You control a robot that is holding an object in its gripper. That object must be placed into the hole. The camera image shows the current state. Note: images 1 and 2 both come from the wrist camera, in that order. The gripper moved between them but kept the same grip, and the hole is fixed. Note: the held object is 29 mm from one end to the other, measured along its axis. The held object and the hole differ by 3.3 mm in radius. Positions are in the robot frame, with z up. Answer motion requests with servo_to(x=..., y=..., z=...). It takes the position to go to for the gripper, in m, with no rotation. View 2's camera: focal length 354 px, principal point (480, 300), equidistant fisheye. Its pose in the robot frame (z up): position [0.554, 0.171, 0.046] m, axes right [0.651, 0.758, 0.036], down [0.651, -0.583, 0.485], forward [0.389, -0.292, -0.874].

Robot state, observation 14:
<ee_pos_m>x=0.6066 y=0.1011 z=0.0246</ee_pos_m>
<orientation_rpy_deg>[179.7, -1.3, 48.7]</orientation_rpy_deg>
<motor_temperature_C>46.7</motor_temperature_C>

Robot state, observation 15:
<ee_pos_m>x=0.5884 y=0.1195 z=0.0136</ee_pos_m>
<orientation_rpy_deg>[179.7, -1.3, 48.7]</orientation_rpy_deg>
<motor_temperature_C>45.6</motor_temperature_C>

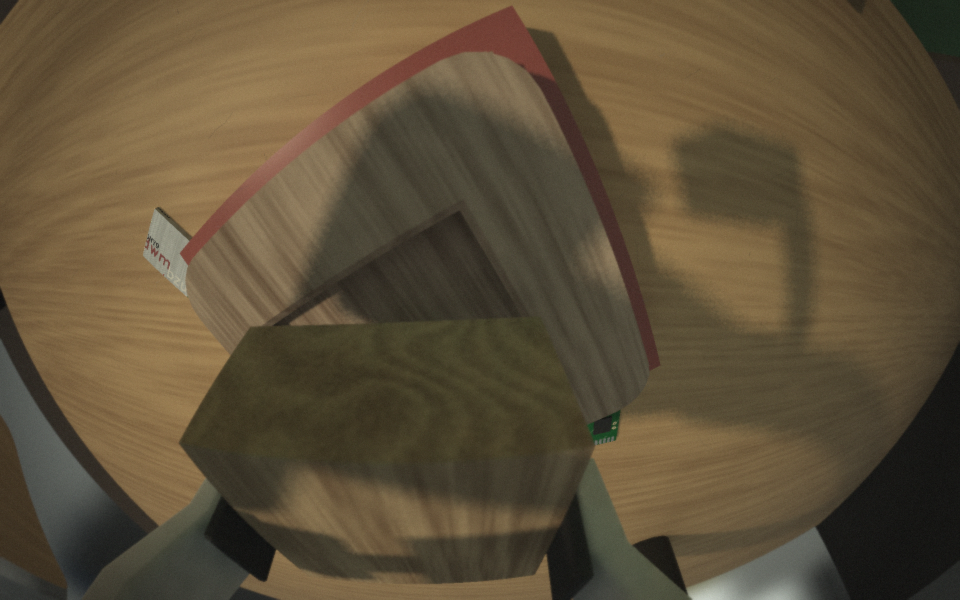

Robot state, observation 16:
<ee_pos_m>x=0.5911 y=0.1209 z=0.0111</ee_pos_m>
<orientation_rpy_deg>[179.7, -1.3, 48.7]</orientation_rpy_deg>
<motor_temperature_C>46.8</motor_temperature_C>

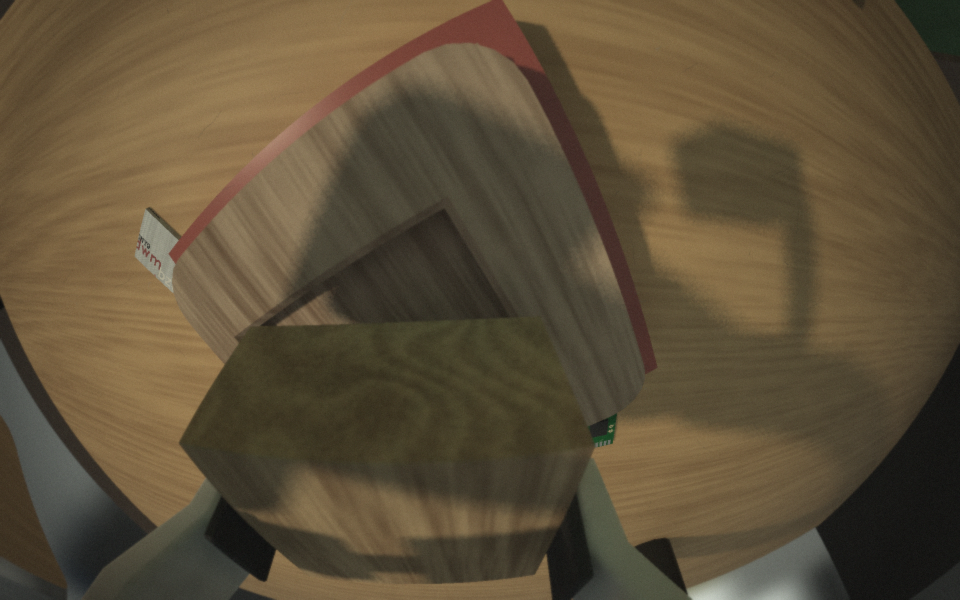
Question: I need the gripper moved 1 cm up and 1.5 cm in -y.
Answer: servo_to(x=0.5911, y=0.1059, z=0.0211)
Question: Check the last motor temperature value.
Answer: 46.8 C
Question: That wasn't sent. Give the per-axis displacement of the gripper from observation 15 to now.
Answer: x=0.0027 y=0.0014 z=-0.0025
